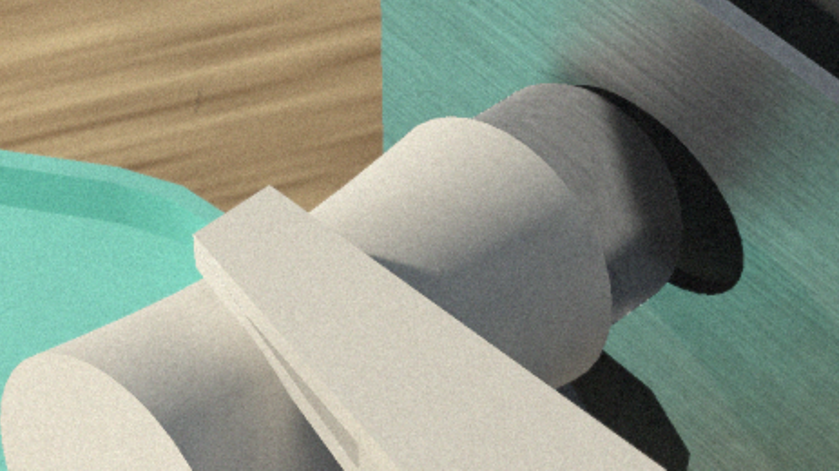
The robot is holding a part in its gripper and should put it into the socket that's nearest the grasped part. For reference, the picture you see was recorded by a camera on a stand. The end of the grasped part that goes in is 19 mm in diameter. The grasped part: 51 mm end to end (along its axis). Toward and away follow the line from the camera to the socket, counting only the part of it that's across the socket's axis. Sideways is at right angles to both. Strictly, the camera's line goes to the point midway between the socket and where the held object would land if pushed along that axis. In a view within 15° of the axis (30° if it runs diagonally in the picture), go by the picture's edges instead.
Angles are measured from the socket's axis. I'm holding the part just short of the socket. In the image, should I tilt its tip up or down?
Up
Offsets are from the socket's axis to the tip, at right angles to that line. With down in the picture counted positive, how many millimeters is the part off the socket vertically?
-3 mm
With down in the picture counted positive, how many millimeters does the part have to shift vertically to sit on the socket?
3 mm
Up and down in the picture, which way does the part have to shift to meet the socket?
Down
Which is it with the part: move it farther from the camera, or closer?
Move it closer to the camera, 1 mm.
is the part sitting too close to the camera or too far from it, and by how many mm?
too far from the camera, 1 mm
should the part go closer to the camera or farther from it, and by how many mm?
closer to the camera, 1 mm
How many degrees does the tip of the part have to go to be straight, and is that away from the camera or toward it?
16°, toward the camera
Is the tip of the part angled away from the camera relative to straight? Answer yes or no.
yes
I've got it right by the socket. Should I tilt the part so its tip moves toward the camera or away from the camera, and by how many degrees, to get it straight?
Tip toward the camera, 16°
